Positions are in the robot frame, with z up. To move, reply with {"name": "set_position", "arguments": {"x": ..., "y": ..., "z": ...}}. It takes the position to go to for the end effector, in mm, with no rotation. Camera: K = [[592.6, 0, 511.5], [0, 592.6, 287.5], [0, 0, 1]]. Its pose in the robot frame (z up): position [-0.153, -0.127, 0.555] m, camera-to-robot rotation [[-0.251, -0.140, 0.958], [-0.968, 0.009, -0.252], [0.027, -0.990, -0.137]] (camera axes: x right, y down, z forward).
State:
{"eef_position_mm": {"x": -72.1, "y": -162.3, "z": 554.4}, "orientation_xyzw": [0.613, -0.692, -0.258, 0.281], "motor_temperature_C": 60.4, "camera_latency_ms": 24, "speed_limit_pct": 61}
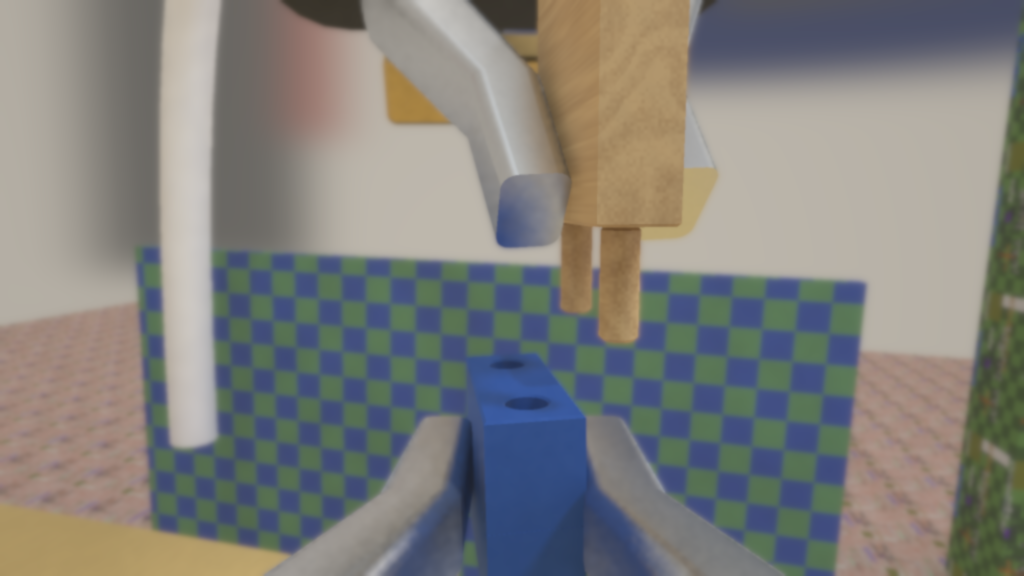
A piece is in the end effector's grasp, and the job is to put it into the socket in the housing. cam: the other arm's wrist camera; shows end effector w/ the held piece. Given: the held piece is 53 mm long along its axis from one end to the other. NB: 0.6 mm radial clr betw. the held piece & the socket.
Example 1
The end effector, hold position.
{"name": "set_position", "arguments": {"x": -72.1, "y": -162.3, "z": 554.4}}

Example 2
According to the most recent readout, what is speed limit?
61%
